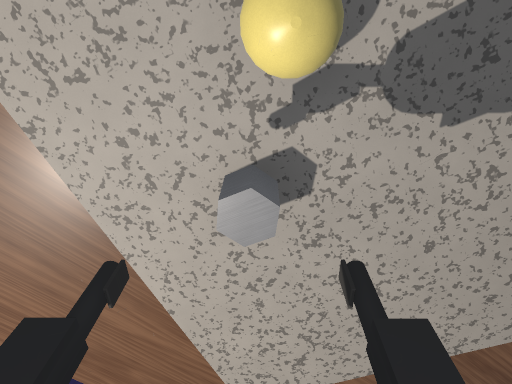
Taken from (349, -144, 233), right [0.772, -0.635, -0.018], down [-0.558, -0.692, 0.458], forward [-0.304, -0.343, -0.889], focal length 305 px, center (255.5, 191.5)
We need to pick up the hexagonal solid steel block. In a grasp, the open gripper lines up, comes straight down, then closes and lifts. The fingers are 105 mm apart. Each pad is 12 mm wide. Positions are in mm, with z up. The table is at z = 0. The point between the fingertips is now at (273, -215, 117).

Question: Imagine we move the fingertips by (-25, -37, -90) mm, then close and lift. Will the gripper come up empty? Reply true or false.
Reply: true
